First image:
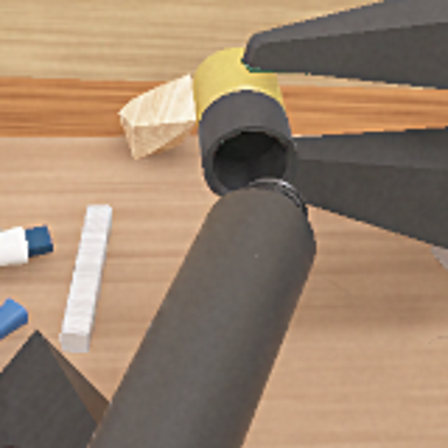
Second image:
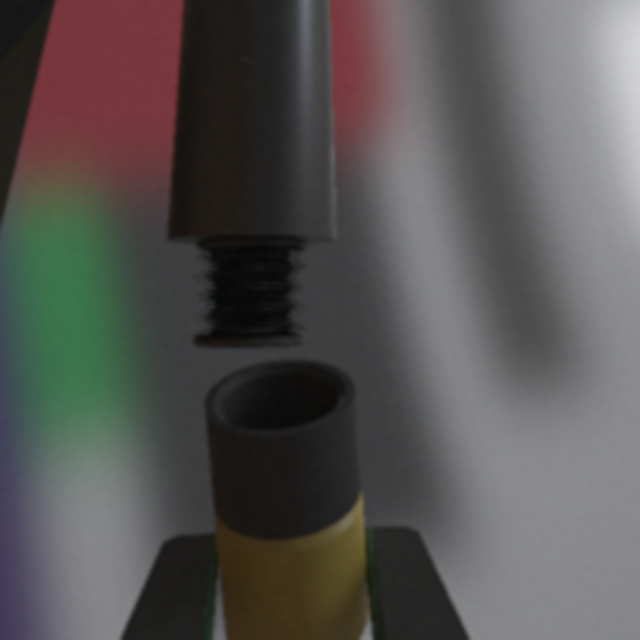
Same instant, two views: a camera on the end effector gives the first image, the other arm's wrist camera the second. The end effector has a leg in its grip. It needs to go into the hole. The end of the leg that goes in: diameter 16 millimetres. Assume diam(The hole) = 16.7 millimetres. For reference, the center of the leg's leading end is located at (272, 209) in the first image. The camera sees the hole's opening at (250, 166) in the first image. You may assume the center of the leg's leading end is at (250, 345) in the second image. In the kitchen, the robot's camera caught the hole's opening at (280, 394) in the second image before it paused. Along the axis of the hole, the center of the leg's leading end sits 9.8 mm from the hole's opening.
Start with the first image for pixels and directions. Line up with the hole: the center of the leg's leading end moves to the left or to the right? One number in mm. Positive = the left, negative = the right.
+2.8

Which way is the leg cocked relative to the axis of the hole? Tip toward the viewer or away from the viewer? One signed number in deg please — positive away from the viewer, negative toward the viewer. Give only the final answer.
+15

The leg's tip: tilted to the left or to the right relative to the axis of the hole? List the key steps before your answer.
Tip at (272, 209)
50 mm back along its center line: (212, 344)
If it were straight, that would be at (313, 394)
The difference has a component of 88.2 px to the left
At about 5.9 px/mm, that's 88.2 / 5.9 = 14.9 mm
Its back end leans asin(14.9 / 50) = 17° that way, so its tip points to the right
So: right

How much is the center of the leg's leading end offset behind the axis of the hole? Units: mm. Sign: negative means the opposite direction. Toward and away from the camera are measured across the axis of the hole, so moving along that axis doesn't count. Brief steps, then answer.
The first image: tip at (272, 209), hole at (250, 166)
The second image: tip at (250, 345), hole at (280, 394)
Let g be the gap along the axis, d the offset away from the first image's camera, and s the offset to the right in the first image
s ≈ 2.8 mm
In the first image it looks 9.9 mm out along the axis: 0.6 g + 0.8 d - 0.01 s = 9.9
In the second image it looks 6.6 mm out along the axis: 0.89 g - 0.2 d - 0.42 s = 6.6
Solving: g = 9.9 mm, d = 5.0 mm
So: +5.0
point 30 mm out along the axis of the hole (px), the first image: (269, 257)
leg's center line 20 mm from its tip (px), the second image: (253, 195)
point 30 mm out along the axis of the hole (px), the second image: (264, 187)
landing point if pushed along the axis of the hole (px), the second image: (255, 413)
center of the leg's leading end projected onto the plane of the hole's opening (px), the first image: (266, 182)
